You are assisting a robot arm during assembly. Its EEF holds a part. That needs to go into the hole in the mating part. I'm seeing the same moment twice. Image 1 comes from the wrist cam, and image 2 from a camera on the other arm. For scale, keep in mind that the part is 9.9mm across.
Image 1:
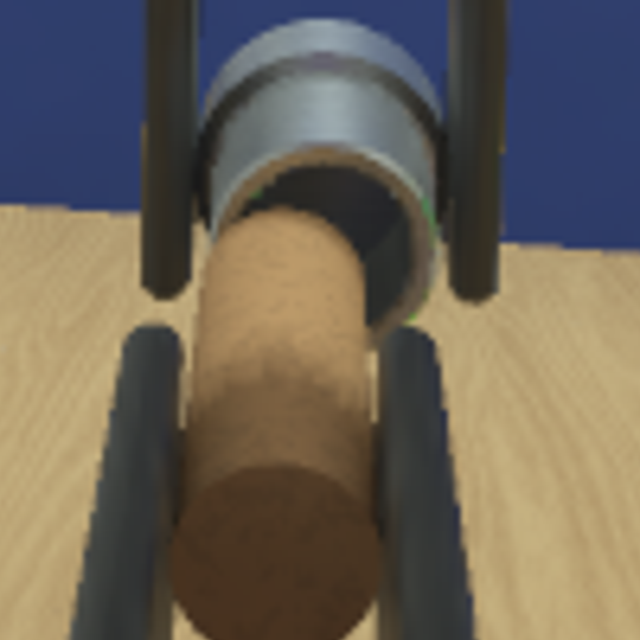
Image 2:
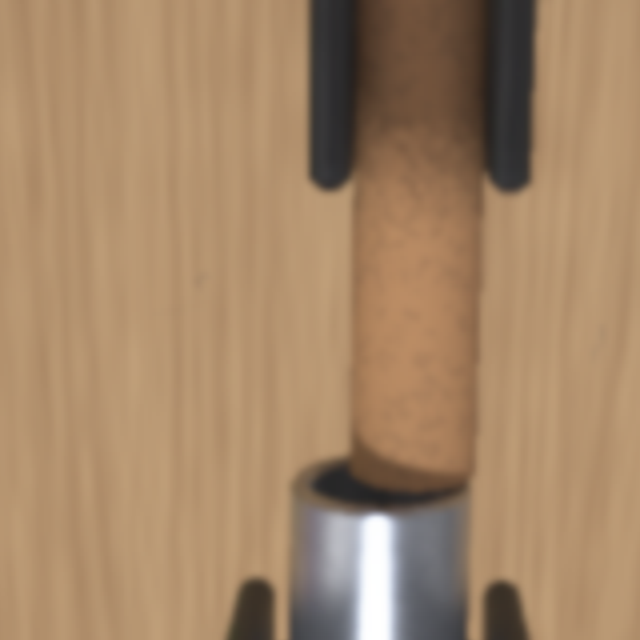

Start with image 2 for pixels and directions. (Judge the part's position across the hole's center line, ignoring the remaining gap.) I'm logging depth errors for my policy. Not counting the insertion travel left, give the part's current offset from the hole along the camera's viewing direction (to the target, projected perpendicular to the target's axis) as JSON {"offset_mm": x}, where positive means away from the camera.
{"offset_mm": 2.1}

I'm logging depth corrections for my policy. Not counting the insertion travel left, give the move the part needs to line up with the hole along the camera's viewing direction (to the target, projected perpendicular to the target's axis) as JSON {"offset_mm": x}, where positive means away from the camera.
{"offset_mm": -2.1}

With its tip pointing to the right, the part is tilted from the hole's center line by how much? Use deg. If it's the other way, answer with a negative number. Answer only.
0.0

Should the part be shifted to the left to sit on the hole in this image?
Yes

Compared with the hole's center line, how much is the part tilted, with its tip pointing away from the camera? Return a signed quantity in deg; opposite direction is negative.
0.6

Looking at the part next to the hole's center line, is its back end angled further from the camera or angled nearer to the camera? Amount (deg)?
0.6° nearer

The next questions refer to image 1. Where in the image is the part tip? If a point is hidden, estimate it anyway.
(282, 287)

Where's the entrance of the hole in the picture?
(323, 254)

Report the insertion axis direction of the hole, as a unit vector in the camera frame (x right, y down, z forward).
[-0.04, -0.16, 0.99]

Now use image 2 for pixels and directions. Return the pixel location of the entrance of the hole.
(381, 480)

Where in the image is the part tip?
(412, 468)

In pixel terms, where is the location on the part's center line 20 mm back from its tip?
(417, 219)

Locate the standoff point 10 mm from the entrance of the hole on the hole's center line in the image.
(383, 355)

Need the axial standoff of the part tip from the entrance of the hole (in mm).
0.3

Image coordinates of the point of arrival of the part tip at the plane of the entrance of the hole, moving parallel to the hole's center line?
(412, 471)

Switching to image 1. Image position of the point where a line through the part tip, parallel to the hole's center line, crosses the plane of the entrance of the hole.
(282, 286)
